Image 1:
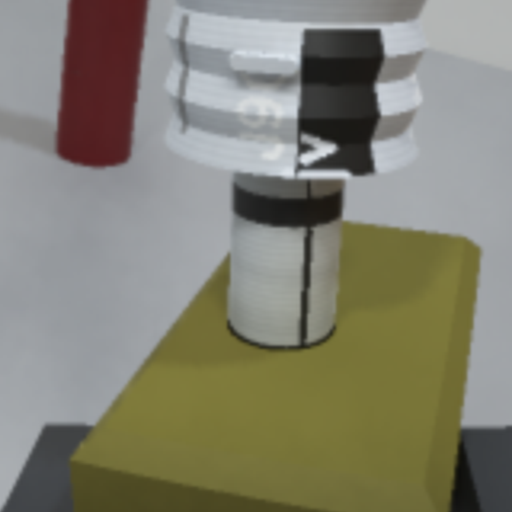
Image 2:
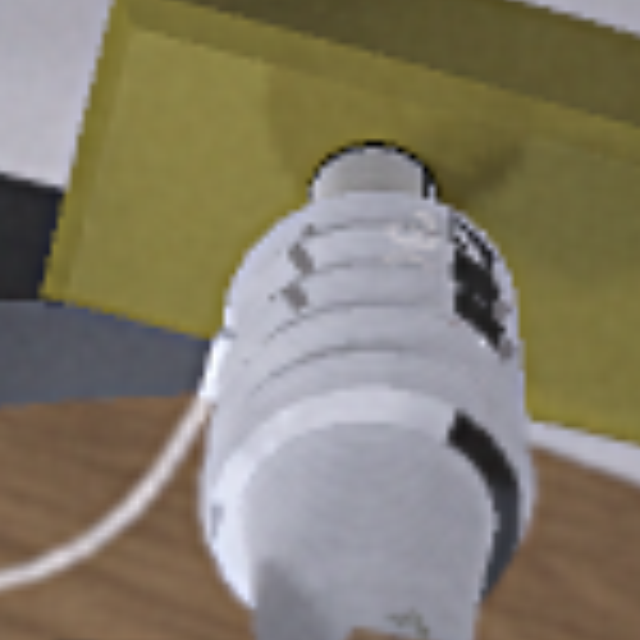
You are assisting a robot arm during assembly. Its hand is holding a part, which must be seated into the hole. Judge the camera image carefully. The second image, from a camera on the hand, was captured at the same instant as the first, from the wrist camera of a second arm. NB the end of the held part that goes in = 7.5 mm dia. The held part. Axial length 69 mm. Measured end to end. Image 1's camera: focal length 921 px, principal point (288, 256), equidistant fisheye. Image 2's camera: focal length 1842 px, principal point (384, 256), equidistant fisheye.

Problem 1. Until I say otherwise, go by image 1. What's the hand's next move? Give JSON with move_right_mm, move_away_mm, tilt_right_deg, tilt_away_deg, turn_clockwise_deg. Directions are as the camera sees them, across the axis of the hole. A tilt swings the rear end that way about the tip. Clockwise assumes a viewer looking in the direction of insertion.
{"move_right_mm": 0.0, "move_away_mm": 0.0, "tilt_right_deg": 0, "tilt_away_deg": 0, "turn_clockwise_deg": 0}
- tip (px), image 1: (281, 322)
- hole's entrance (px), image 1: (281, 324)
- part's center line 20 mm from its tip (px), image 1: (295, 40)
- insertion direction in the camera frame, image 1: [-0.04, 0.92, 0.39]
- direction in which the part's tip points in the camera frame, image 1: [-0.05, 0.92, 0.39]
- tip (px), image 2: (373, 201)
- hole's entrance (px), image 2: (373, 200)
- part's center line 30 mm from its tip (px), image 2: (365, 534)
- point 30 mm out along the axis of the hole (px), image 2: (362, 529)
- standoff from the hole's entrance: 0.2 mm
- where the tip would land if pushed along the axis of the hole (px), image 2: (373, 200)
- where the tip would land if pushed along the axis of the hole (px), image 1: (281, 324)
